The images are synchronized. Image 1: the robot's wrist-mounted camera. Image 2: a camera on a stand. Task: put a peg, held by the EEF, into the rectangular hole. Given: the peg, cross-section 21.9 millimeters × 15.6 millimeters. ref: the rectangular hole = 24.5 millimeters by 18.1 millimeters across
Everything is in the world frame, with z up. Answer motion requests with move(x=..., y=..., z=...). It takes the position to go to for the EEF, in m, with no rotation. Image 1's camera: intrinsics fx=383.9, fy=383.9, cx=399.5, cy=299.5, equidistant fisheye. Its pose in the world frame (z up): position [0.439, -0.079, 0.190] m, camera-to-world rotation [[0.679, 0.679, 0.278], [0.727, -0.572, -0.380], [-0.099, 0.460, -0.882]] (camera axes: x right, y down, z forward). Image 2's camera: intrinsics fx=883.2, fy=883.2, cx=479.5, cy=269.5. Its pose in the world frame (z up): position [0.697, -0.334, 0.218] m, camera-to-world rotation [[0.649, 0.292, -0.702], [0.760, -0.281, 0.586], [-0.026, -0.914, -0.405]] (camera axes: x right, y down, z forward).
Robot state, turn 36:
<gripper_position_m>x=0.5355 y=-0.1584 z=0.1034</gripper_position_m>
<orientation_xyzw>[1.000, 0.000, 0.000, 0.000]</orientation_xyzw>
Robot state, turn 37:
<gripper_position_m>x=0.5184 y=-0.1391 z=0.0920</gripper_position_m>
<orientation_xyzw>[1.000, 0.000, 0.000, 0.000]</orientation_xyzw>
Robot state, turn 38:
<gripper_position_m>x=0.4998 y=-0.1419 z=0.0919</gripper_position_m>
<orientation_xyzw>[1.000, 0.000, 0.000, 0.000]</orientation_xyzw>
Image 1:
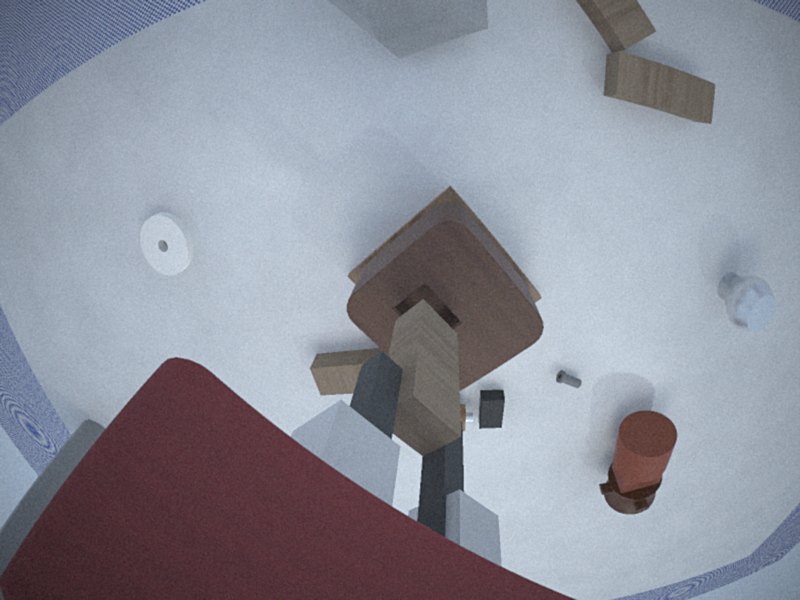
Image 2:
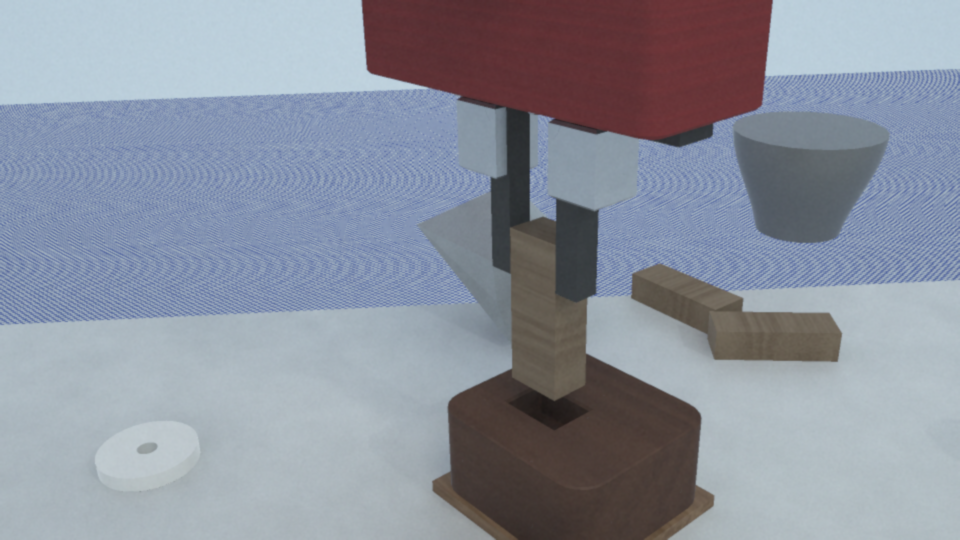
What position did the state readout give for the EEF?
x=0.4998 y=-0.1419 z=0.0919

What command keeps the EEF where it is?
move(x=0.4998, y=-0.1419, z=0.0919)
